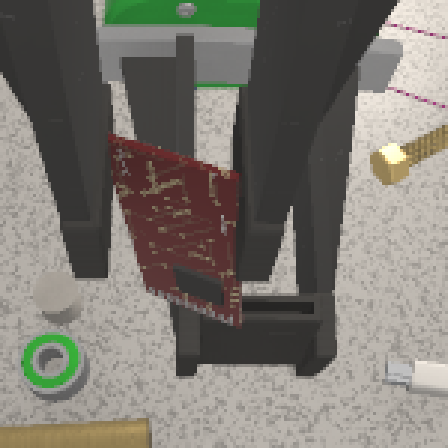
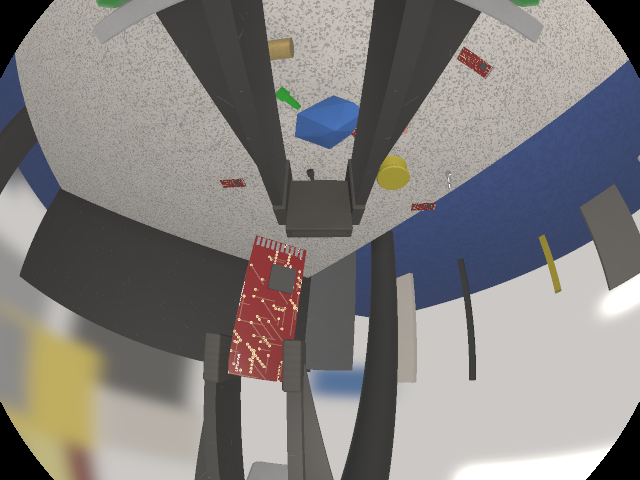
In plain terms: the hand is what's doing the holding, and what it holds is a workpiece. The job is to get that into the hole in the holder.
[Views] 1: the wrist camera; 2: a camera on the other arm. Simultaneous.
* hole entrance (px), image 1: (263, 306)
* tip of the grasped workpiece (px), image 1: (194, 306)
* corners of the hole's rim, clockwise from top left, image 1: (211, 300), (313, 301), (314, 313), (211, 311)
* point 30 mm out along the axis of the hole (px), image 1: (284, 233)
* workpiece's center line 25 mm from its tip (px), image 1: (184, 249)
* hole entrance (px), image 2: (319, 233)
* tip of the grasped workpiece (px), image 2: (281, 243)
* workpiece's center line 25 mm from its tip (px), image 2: (269, 303)
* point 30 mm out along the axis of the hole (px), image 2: (319, 307)
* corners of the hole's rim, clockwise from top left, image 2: (290, 231), (347, 231), (346, 235), (291, 235)
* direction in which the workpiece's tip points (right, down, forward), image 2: [0.11, -0.87, 0.49]
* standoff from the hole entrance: 3.4 mm
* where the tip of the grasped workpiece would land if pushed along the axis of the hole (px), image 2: (282, 236)
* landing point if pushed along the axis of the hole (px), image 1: (193, 313)

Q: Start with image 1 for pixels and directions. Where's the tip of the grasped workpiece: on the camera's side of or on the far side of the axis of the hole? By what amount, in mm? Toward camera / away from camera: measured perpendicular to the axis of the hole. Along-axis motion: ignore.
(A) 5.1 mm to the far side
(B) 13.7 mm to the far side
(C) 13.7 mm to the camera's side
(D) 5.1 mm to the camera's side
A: D

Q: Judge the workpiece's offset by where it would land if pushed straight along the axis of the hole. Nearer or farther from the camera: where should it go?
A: farther

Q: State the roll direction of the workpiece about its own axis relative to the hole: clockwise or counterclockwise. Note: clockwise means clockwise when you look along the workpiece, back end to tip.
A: clockwise

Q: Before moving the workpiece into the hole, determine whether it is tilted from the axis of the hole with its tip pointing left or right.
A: right

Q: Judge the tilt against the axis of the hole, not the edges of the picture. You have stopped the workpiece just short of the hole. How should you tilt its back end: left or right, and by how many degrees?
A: Right, 6°

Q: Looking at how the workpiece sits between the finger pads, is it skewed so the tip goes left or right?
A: right

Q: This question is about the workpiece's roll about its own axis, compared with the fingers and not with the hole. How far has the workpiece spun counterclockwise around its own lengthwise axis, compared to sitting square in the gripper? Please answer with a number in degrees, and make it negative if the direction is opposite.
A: -24

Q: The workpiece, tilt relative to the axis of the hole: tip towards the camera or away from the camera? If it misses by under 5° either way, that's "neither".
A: neither

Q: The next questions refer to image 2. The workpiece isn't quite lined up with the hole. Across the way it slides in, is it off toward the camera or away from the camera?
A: away

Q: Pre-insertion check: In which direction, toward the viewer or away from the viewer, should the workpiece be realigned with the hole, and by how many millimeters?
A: Toward the viewer, 3.5 mm
